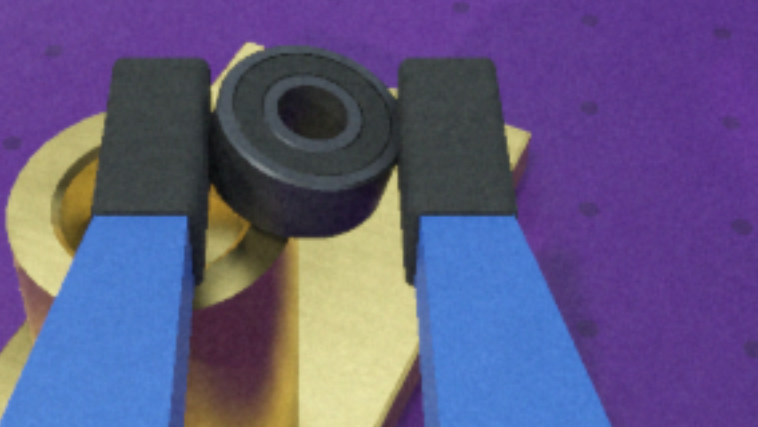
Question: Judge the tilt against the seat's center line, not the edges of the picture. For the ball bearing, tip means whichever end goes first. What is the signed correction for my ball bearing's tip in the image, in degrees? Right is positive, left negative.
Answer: 12.1°
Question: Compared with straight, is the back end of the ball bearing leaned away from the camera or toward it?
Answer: Toward the camera
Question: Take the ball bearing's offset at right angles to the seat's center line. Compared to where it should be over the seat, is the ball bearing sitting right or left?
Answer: right
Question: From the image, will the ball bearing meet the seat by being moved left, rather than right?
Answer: Yes
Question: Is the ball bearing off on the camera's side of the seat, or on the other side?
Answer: the other side
